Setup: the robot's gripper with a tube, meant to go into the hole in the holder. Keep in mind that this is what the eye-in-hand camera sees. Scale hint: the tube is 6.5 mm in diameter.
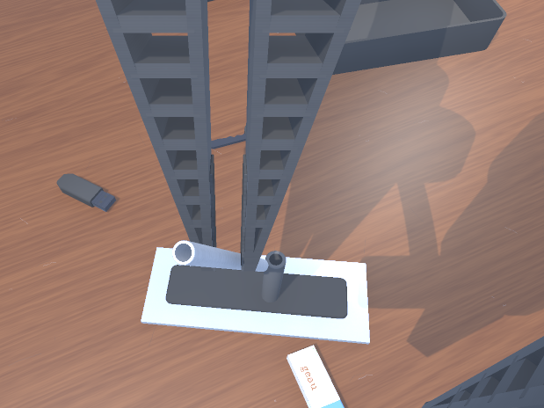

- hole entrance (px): (275, 259)
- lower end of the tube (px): (261, 265)
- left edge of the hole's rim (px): (269, 258)
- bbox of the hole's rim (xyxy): [269, 253, 282, 265]
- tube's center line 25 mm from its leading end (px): (249, 263)
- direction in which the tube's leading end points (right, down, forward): [0.30, 0.00, 0.95]
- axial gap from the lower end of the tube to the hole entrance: 2.9 mm
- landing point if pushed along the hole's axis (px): (261, 268)
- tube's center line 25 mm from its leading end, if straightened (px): (264, 238)
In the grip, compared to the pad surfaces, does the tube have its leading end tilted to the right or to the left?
right
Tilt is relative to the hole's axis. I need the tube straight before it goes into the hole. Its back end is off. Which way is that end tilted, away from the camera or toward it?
Toward the camera.
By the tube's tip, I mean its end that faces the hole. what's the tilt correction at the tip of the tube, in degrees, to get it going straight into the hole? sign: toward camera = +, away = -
+28°
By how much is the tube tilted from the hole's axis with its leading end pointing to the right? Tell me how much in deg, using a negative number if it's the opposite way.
11
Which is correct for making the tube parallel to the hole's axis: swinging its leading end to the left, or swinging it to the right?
left
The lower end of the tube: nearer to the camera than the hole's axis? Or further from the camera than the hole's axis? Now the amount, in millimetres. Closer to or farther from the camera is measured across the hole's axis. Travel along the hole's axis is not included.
6.0 mm nearer
